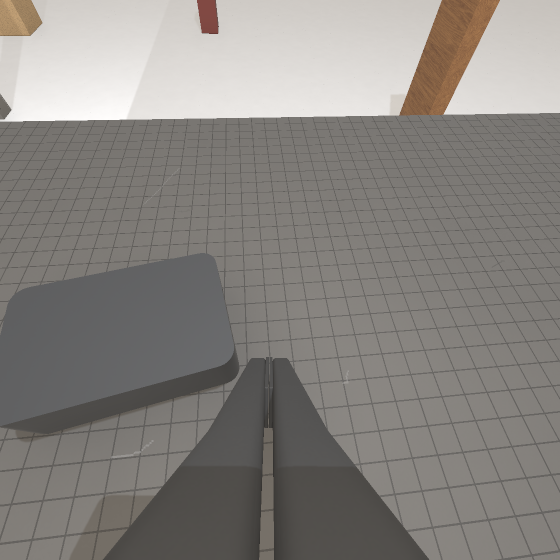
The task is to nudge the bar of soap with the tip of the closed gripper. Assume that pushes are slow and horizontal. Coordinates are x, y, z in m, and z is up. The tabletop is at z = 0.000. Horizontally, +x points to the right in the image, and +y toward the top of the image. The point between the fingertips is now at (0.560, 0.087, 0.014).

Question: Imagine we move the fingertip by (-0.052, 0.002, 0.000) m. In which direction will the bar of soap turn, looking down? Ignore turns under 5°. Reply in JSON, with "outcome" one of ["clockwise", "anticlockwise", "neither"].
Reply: {"outcome": "clockwise"}
